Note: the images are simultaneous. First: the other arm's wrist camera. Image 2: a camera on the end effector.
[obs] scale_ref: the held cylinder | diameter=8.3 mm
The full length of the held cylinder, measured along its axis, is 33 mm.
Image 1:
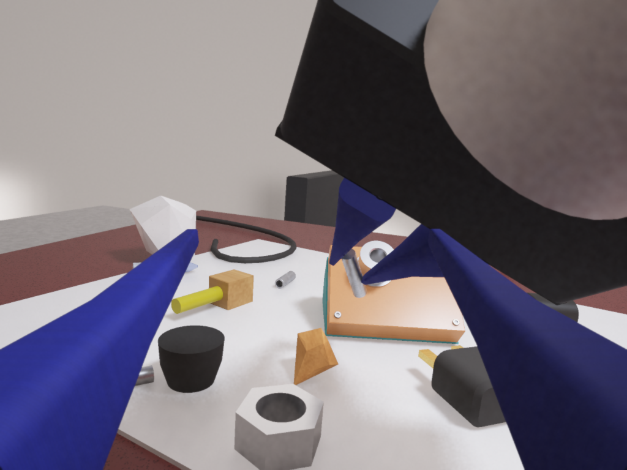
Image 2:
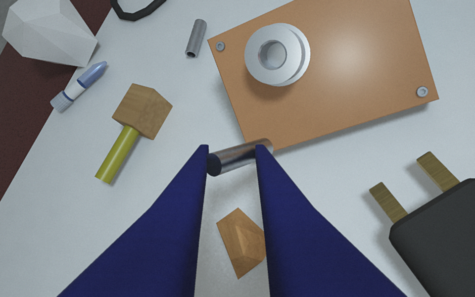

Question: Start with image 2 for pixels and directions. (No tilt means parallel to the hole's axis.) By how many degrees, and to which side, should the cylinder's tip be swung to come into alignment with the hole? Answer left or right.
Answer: 21 degrees, left

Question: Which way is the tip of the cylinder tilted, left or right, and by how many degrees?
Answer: Right, 21 degrees

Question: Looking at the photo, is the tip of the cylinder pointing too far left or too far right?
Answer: It's pointing too far right.

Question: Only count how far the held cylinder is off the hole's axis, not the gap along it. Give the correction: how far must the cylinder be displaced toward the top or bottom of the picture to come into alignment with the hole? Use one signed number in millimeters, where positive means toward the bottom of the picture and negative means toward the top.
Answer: -37 mm

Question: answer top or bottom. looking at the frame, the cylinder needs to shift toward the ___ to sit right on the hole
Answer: top

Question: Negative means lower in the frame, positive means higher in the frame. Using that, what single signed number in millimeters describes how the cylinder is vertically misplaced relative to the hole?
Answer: -37 mm
